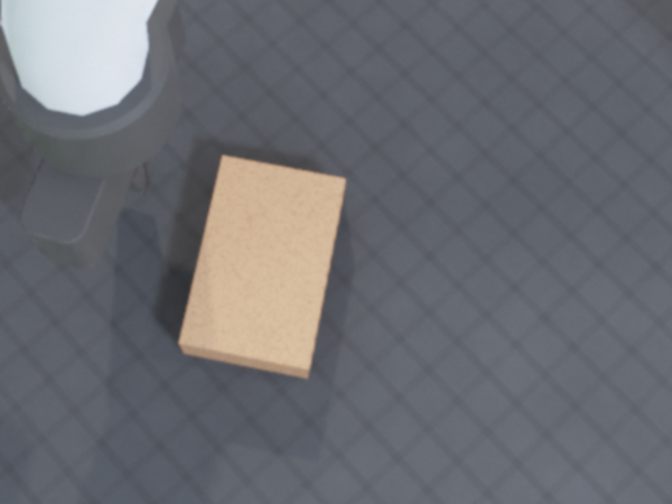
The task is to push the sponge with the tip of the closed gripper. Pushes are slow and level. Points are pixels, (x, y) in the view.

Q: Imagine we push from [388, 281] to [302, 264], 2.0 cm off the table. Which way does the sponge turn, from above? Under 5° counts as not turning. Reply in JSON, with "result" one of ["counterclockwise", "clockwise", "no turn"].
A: {"result": "no turn"}
